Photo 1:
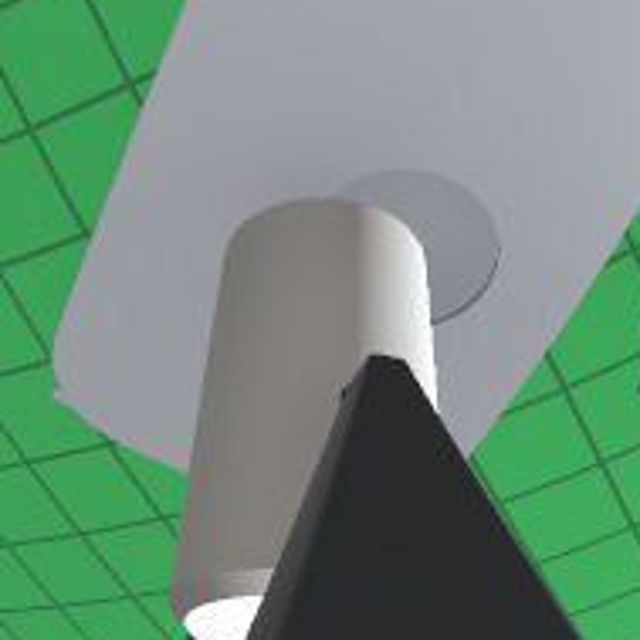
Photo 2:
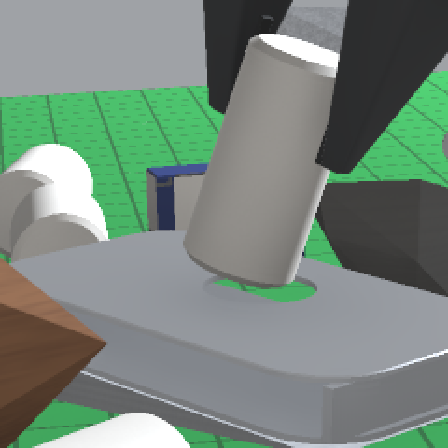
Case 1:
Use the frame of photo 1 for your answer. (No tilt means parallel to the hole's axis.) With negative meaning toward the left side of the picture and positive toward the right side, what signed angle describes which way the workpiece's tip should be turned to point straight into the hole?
+7°
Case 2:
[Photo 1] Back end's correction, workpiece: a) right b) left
b
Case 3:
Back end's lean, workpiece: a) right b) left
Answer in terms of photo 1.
a
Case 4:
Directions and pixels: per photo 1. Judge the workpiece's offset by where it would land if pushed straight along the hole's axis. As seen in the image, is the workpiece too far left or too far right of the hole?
Too far left
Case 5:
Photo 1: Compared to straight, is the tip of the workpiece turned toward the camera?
Yes
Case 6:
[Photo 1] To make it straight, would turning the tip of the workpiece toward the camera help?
No
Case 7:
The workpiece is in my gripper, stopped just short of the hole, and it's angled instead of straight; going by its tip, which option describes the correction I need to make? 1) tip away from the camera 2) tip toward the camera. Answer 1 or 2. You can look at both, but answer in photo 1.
1
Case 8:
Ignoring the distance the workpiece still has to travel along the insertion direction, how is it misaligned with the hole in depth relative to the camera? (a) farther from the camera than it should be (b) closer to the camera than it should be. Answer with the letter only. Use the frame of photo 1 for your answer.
b
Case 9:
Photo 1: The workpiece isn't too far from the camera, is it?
No, it isn't.
